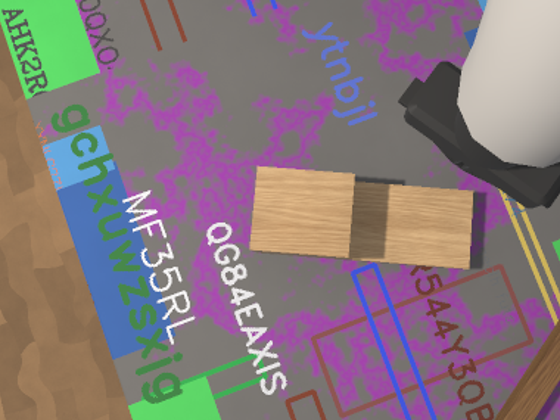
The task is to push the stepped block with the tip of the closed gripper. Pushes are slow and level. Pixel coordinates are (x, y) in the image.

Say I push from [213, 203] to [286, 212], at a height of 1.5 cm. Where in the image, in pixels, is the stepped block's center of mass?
[336, 218]

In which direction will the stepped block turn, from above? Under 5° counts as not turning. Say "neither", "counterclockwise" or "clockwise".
neither
